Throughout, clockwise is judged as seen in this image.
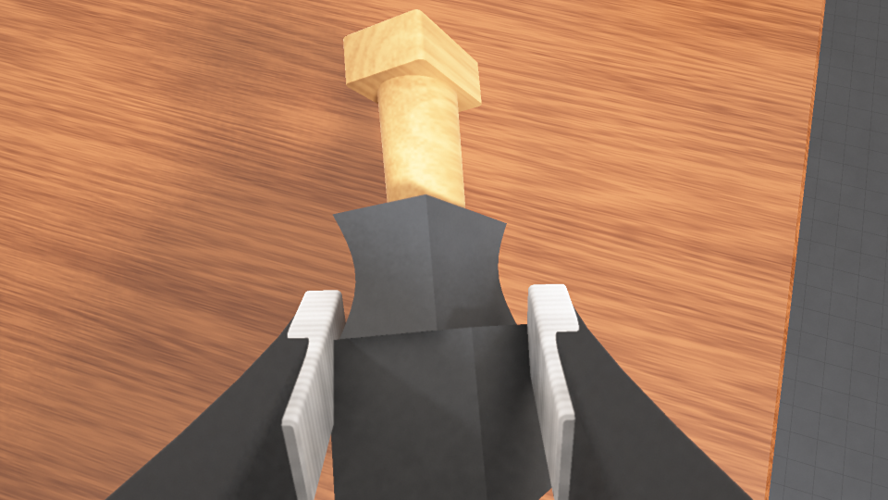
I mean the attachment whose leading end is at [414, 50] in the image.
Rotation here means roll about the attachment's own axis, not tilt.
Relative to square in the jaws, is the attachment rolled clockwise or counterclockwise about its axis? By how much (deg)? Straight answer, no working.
26 deg counterclockwise

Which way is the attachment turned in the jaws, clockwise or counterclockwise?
counterclockwise

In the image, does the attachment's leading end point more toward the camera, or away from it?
away
